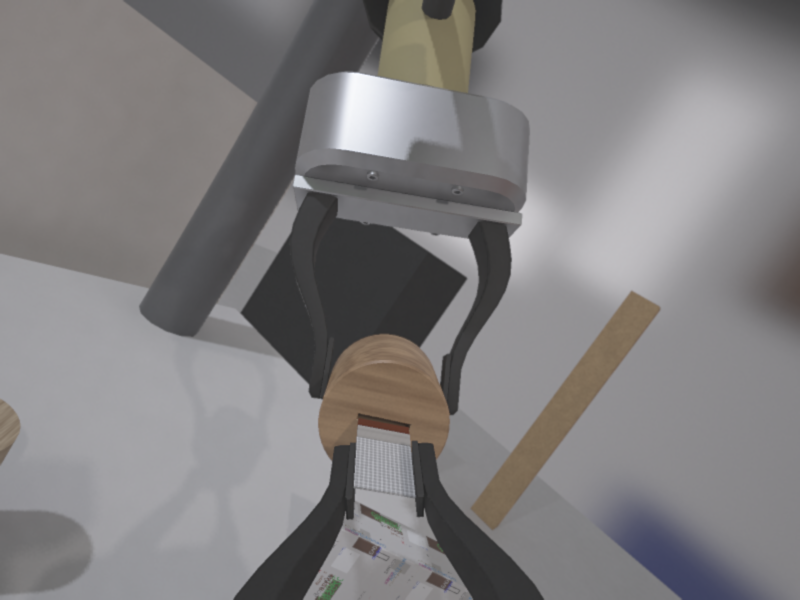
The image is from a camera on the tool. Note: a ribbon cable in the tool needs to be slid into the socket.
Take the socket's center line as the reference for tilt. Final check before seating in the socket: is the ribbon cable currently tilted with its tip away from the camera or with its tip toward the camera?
It is tilted with its tip 11.1° toward the camera.
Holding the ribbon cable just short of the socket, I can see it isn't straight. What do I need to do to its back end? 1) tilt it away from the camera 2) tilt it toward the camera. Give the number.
2
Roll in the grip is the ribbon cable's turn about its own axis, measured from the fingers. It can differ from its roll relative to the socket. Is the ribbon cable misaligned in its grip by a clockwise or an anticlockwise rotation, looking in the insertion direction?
Clockwise
